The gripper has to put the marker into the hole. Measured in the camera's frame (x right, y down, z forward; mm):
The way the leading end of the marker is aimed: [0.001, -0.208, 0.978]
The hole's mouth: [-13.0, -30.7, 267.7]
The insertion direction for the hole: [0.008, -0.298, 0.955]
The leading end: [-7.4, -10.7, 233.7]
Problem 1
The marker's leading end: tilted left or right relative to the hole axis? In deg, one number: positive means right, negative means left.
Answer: 0
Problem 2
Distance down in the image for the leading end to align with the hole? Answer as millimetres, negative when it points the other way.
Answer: -9
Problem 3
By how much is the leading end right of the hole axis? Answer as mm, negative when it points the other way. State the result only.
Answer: +6
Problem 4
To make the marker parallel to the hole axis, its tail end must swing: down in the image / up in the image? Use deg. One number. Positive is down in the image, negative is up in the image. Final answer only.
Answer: +5
